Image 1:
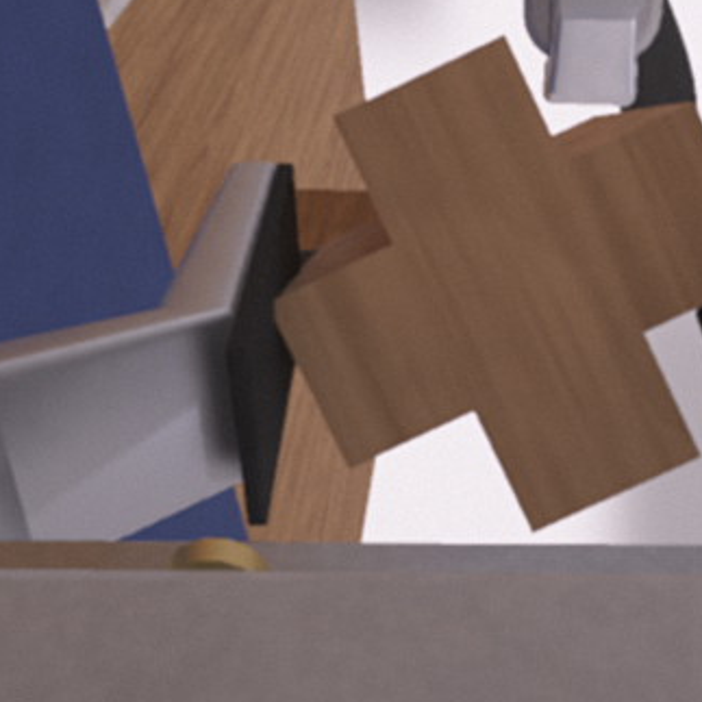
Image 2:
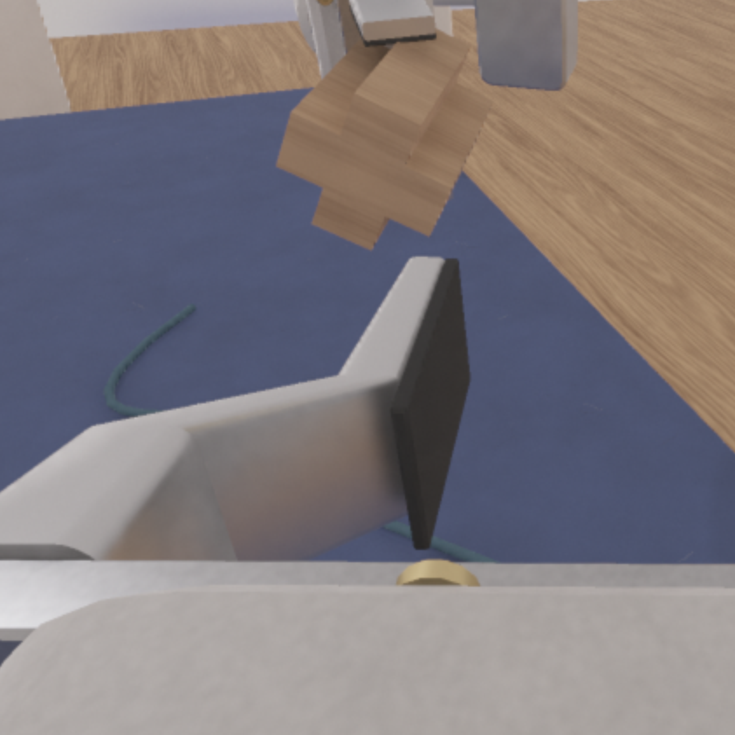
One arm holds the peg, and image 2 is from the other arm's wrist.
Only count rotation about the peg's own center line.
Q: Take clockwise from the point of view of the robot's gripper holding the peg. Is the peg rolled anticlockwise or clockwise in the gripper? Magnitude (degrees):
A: anticlockwise, 25.6°
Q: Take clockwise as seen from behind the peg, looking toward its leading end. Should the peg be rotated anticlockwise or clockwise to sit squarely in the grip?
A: clockwise
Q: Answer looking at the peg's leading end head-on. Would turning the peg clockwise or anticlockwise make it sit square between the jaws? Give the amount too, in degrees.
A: anticlockwise, 25.6°
